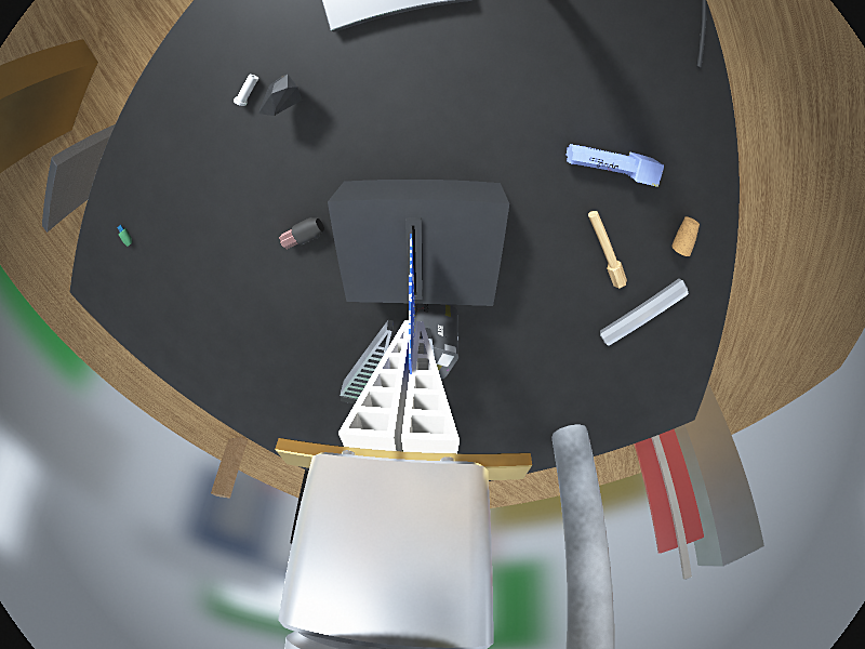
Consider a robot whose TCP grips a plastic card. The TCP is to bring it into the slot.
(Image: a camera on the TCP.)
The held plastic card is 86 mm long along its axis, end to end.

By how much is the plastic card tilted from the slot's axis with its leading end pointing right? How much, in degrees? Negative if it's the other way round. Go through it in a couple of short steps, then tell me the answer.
Leading end at [412, 270]
50 mm back along its center line: [412, 331]
If it were straight, that would be at [404, 327]
The difference has a component of 8.6 px right
At about 1.97 px/mm, that's 8.6 / 1.97 = 4.4 mm
Its rear end leans asin(4.4 / 50) = 5° that way, so its leading end points left
=> -5

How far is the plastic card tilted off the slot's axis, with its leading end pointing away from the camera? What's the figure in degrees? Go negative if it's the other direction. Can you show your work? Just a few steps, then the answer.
If it were straight, the plastic card would be seen about 35° from end-on
It's seen about 39° from end-on
Its rear end leans 39 - 35 = 4° farther from the camera, so its leading end points closer to the camera
=> -4

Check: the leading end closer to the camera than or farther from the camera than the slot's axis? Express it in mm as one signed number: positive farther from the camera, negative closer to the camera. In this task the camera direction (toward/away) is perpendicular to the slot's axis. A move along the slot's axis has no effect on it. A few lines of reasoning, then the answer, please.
Leading end at [412, 270], slot at [414, 262]
Gap along the axis ≈ 11.3 mm
Pushed straight in, it lands at [414, 260]
Its miss has a component of 2.7 px closer to the camera
Scale that way ≈ 1.27 px/mm
Offset = 2.7 / 1.27 = 2.1 mm
=> -2.1

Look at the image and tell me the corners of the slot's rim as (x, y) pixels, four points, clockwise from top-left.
[412, 226], [414, 226], [416, 294], [414, 294]

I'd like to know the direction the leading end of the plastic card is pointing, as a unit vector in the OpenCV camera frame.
[-0.04, -0.75, 0.66]
